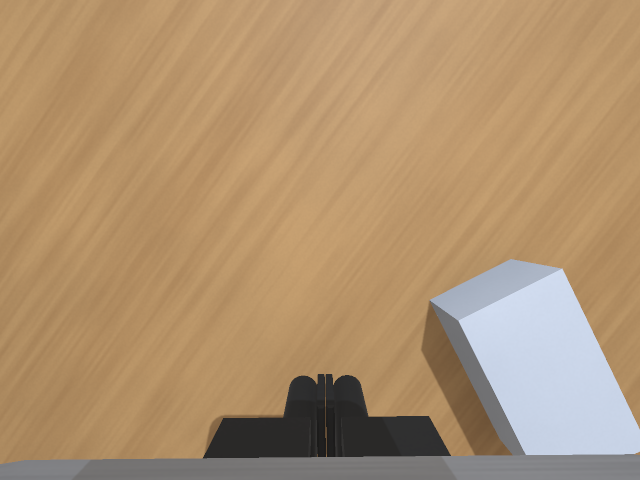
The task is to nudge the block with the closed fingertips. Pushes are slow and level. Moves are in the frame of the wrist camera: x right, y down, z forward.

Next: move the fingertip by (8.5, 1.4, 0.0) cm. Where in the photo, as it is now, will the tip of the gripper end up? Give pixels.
(605, 446)

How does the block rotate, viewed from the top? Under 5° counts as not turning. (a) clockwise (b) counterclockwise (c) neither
b

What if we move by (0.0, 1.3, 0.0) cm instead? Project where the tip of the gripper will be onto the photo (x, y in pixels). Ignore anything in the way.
(325, 440)
